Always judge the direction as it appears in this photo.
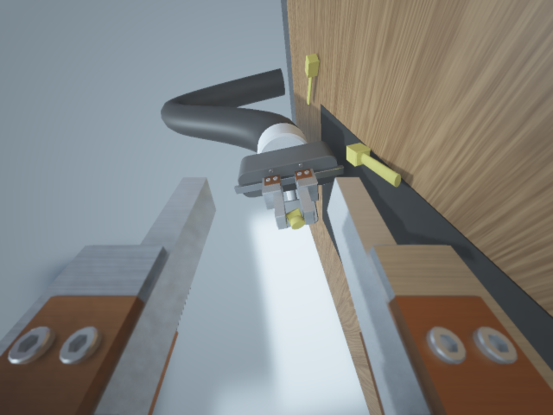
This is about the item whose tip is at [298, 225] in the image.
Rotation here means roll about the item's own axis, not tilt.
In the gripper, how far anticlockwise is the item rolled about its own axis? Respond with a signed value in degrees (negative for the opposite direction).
+16
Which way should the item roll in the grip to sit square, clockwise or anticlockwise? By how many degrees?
16° clockwise
